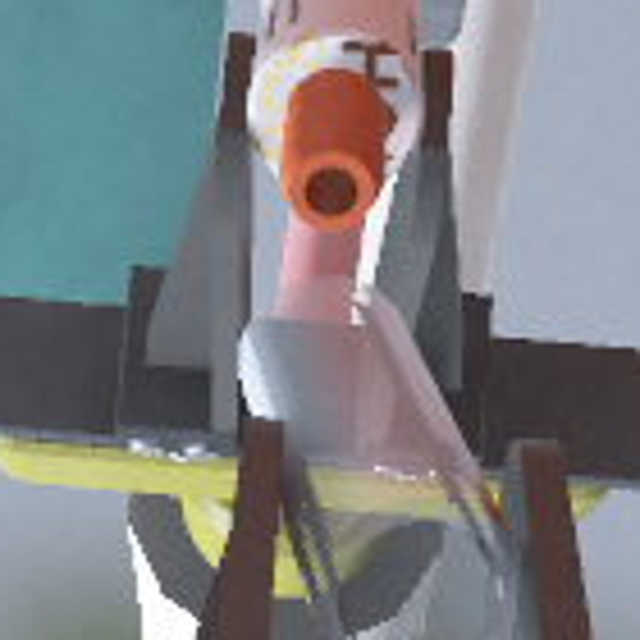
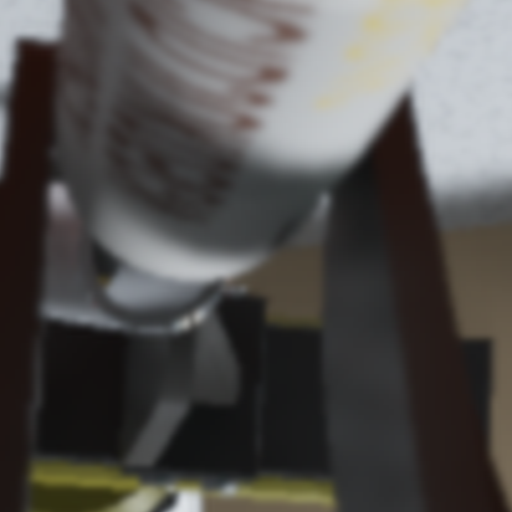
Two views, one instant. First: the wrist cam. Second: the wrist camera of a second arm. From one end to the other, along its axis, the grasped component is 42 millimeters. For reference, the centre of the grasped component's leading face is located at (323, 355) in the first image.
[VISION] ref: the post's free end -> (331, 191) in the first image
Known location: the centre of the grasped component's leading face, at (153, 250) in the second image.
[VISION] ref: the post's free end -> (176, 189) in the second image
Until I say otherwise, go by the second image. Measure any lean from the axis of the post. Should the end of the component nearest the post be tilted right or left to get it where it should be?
left
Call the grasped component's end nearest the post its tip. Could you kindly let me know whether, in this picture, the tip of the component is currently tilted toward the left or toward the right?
The tip is tilted toward the right.
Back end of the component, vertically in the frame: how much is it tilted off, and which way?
7.4°, up
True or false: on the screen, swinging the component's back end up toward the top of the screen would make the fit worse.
True
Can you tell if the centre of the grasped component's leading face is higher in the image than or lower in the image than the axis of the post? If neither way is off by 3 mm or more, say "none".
none
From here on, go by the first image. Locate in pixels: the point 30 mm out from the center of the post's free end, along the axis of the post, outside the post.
(323, 341)
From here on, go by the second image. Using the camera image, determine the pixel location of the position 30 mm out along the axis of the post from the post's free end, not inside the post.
(156, 246)
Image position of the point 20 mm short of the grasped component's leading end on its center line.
(110, 250)
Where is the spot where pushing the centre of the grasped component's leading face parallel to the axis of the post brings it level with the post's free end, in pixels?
(174, 190)
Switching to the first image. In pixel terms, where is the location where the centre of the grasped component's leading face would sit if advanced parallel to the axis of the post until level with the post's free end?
(332, 192)
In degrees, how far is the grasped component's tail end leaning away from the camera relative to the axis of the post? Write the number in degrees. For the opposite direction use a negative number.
-6.5
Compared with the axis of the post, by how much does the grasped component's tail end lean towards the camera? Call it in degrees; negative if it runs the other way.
6.5
